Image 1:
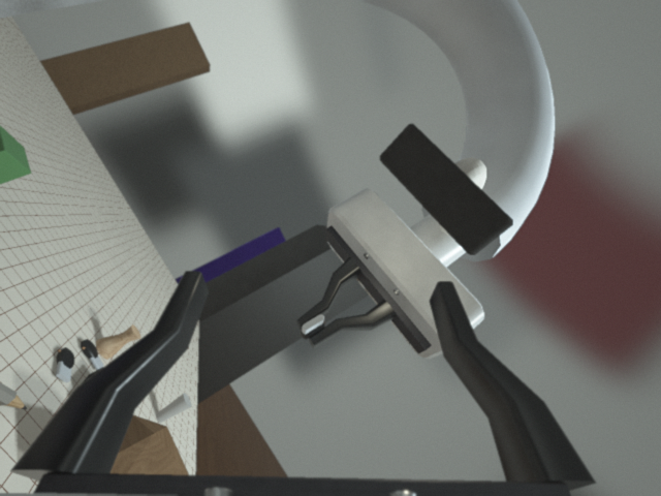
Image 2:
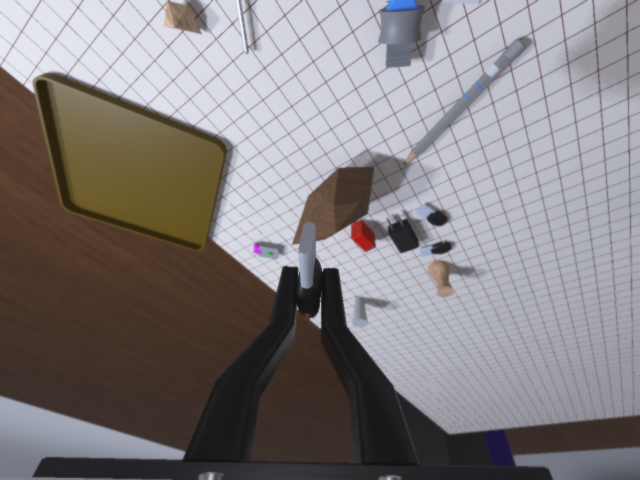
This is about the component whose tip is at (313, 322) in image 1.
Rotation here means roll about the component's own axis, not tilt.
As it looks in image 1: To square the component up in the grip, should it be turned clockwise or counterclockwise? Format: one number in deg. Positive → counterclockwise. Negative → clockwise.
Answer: 4

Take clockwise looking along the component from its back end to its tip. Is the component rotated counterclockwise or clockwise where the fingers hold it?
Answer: counterclockwise

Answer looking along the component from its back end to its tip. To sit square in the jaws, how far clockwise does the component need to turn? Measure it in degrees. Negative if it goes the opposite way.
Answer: 4

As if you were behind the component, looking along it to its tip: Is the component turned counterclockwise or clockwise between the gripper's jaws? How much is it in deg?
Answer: 4° counterclockwise
